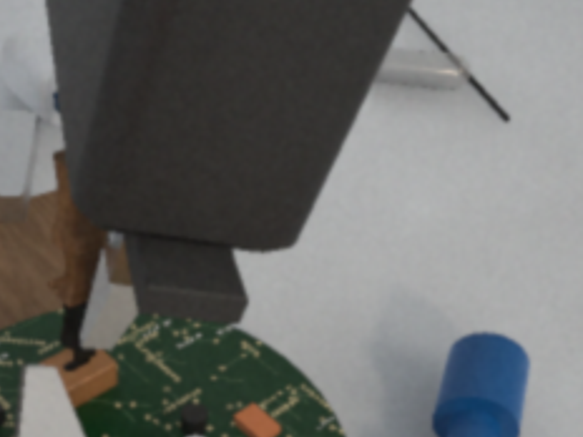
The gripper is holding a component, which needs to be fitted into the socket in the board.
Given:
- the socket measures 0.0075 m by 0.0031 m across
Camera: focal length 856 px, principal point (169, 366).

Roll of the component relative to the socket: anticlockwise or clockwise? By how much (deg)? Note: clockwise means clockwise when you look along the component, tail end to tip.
Unclear from this view: probably between 8° clockwise and 23° anticlockwise. A closer look or another angle would help.
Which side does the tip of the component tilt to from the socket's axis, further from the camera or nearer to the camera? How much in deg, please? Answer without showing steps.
Nearer, 5°
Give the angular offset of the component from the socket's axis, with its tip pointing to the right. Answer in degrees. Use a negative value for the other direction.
-5
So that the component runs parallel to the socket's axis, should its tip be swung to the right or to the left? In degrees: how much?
Right, 5°
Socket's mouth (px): (77, 363)
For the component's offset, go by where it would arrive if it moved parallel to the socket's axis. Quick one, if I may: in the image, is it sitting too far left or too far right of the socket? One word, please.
right
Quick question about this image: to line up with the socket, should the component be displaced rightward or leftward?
It should be displaced leftward.
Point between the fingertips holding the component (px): (91, 317)
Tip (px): (84, 357)
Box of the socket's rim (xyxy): [63, 355, 90, 371]
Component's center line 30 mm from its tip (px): (91, 255)
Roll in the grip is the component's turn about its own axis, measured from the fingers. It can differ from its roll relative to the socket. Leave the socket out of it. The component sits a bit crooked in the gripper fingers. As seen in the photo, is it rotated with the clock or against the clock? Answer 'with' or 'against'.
against
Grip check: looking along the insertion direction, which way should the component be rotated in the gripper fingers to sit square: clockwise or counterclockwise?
Clockwise
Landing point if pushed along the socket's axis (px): (85, 364)
